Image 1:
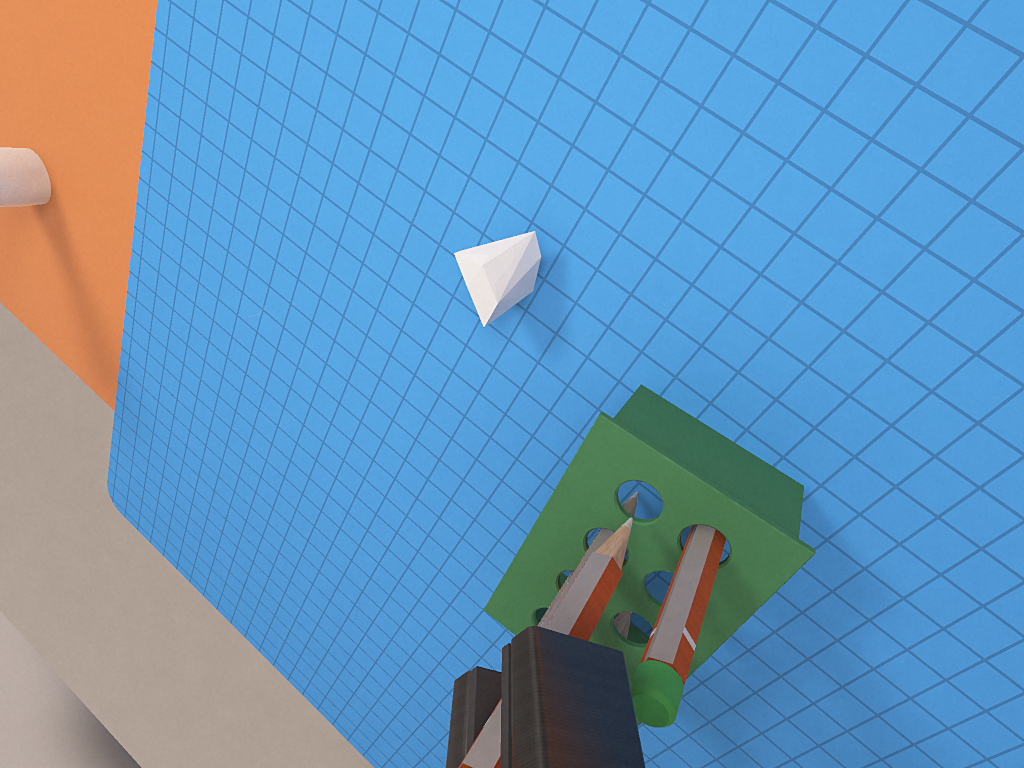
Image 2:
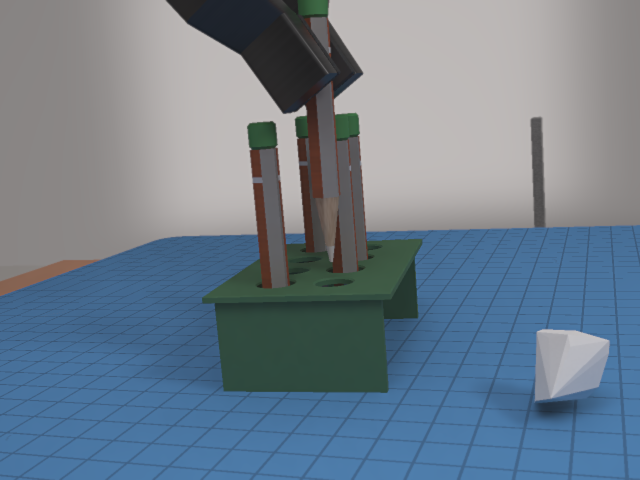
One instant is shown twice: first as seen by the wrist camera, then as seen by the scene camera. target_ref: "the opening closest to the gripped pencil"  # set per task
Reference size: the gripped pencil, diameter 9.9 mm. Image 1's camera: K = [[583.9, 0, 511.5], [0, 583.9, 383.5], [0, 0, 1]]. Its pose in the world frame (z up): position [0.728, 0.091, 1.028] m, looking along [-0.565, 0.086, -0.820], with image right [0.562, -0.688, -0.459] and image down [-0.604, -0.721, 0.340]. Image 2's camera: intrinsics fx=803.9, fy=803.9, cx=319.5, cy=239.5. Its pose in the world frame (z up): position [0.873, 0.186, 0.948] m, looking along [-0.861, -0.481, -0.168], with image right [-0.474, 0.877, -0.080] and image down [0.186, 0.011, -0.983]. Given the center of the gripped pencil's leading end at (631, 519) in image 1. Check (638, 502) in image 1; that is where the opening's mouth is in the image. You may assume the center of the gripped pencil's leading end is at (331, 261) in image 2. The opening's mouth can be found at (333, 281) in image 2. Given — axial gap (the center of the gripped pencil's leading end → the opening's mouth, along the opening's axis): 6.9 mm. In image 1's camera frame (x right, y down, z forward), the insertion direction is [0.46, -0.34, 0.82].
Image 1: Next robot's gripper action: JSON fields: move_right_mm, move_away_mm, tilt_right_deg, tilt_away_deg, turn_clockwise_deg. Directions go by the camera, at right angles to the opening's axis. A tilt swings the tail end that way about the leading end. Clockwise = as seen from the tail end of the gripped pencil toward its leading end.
{"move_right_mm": -0.4, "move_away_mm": -1.1, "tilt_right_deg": 0, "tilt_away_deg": 0, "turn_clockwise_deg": 0}
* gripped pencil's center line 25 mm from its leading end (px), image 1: (600, 574)
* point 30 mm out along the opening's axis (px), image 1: (603, 565)
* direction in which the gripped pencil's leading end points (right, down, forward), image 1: [0.47, -0.34, 0.82]
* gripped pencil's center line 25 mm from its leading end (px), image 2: (326, 190)
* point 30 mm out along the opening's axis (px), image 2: (326, 196)
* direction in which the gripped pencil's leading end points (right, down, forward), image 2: [0.07, 0.98, 0.17]
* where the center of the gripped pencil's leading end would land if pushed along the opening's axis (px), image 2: (332, 281)
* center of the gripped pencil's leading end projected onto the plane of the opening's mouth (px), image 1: (638, 506)
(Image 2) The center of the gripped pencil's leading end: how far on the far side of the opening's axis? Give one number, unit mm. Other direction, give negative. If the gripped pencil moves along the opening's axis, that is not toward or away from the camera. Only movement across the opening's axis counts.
1.2
